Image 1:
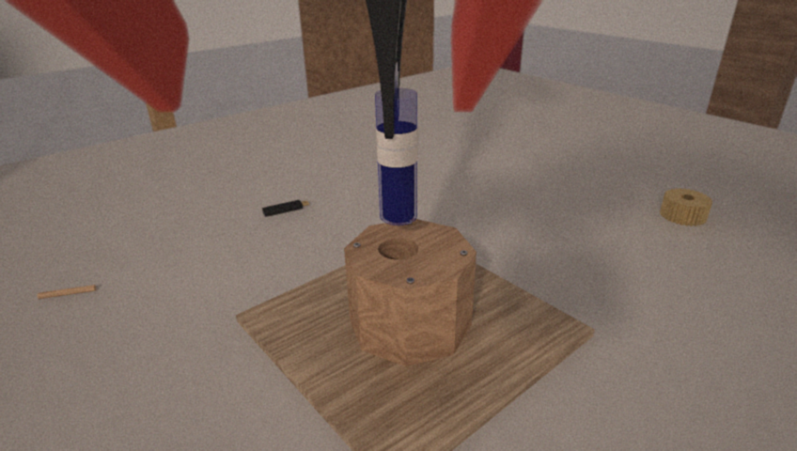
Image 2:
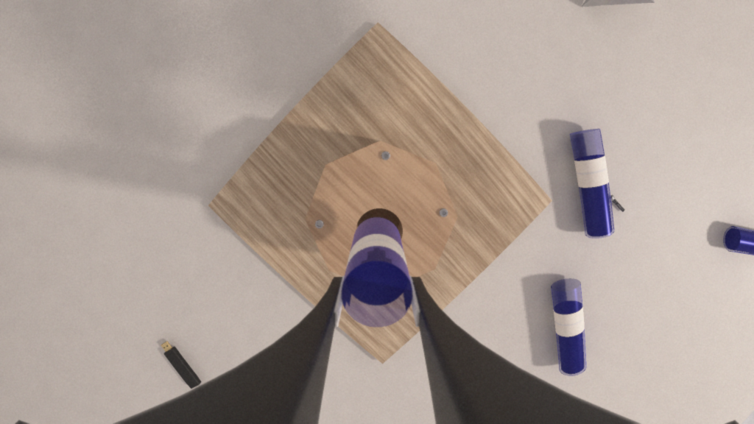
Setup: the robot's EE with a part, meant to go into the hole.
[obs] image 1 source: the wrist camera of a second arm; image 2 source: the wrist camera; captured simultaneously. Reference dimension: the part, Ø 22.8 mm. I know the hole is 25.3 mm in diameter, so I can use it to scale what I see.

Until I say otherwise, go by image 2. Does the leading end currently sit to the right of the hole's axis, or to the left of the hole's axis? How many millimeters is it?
Left, 1.2 mm
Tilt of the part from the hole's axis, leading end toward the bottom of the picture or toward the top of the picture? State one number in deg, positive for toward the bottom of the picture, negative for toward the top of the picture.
0
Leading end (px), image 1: (398, 217)
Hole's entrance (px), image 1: (398, 248)
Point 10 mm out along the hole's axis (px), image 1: (397, 234)
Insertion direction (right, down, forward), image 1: [0.02, 0.87, 0.49]
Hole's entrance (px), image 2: (379, 231)
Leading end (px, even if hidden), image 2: (376, 239)
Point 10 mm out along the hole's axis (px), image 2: (379, 235)
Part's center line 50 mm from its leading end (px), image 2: (376, 270)
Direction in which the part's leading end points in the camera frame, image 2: [0.00, -0.17, 0.99]
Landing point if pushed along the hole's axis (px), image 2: (376, 230)
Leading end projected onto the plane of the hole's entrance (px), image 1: (399, 247)
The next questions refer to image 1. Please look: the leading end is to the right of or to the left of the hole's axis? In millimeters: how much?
Right, 0.6 mm
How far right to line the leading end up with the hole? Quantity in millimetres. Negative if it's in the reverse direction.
-0.6
